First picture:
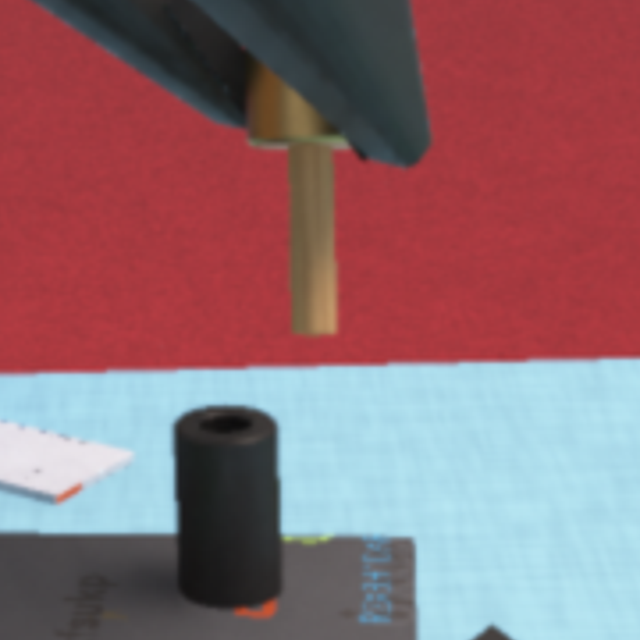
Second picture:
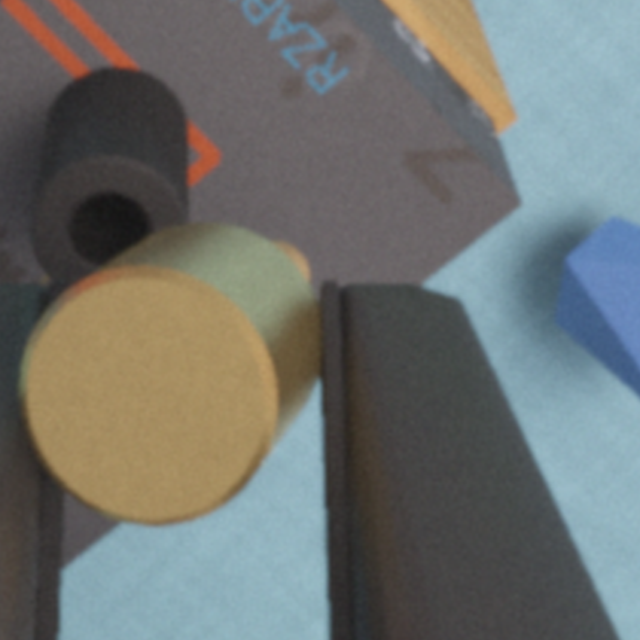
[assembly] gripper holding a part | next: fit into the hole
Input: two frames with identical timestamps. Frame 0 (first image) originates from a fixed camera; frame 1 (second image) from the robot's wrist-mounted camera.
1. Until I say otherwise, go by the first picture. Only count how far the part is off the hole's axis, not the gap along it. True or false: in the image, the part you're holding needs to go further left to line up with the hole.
True

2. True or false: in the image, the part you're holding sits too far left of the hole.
False

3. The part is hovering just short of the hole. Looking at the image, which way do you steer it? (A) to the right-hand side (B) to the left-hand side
B

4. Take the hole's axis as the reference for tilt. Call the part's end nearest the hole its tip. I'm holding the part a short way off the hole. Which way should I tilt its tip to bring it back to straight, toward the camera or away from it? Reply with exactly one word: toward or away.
away

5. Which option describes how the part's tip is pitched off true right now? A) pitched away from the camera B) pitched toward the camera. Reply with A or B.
B

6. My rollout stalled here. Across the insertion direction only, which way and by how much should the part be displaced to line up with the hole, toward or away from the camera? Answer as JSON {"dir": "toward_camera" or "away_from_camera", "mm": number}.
{"dir": "away_from_camera", "mm": 6.0}

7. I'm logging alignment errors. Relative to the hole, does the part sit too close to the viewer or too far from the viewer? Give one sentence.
It sits too close to the viewer.

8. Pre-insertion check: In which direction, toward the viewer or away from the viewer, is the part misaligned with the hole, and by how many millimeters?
Toward the viewer, 6.0 mm
